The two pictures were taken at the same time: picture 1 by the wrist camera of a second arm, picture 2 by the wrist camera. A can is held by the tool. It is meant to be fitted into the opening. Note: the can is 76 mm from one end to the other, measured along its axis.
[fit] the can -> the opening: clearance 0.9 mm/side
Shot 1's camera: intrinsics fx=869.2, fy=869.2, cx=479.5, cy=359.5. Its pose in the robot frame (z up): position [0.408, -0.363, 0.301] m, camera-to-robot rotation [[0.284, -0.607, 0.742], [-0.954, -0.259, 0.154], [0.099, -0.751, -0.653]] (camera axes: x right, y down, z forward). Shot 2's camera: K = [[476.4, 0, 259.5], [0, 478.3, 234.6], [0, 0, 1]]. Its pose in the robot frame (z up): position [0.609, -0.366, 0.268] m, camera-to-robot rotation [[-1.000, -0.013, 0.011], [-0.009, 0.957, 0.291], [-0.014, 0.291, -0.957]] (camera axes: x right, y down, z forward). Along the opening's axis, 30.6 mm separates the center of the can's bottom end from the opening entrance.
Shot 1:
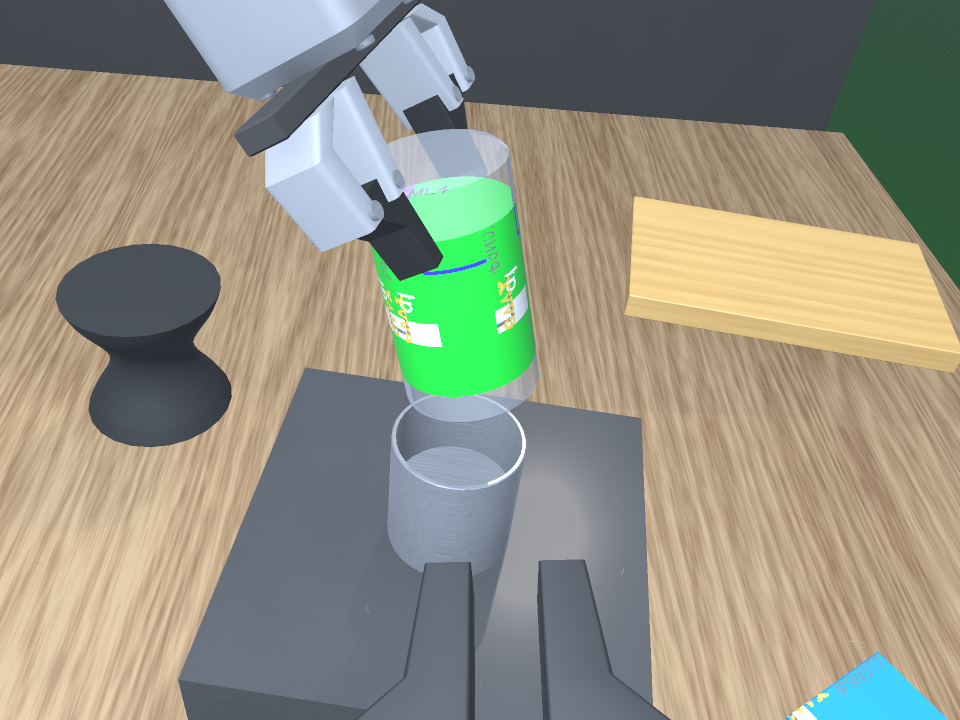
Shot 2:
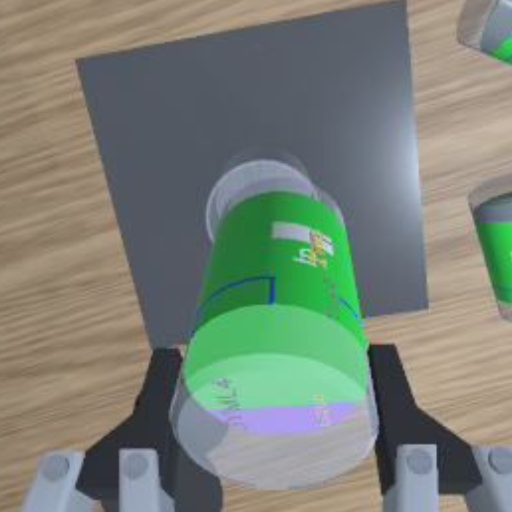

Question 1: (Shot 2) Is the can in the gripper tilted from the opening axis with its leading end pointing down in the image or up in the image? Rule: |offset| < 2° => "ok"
up

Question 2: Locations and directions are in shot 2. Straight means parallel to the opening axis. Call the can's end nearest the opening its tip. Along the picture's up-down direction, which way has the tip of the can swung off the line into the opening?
Upward

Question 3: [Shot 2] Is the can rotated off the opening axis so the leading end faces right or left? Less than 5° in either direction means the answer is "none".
none

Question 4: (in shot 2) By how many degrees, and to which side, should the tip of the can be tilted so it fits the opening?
3° to the left

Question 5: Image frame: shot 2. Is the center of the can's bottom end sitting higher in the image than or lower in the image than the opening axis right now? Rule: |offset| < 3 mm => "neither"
higher

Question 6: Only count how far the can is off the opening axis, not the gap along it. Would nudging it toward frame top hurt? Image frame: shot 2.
Yes

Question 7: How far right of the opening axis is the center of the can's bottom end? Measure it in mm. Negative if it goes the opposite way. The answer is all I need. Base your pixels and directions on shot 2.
6

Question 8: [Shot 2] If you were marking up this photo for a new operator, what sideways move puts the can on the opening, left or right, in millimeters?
Left, 6 mm
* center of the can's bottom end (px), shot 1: (473,385)
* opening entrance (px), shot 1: (459,437)
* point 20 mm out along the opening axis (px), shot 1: (464,394)
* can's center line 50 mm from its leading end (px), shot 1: (446,241)
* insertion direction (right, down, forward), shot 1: [-0.10, 0.75, 0.65]
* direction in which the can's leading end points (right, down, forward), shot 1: [0.15, 0.82, 0.55]
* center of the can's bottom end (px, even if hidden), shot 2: (281,231)
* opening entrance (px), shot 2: (263,218)
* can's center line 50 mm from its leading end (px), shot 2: (276,342)
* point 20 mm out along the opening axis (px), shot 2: (263,233)
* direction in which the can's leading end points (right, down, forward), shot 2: [0.06, -0.53, 0.84]
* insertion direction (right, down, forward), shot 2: [0.01, -0.29, 0.96]
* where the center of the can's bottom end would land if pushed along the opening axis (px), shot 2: (278,209)
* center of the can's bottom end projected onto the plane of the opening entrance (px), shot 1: (464,452)

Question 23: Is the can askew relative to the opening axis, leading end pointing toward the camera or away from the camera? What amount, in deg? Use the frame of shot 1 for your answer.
toward, 6°

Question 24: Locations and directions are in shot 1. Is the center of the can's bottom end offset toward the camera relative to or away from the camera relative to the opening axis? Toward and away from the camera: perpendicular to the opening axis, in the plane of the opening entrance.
toward

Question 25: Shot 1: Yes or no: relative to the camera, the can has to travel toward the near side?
No
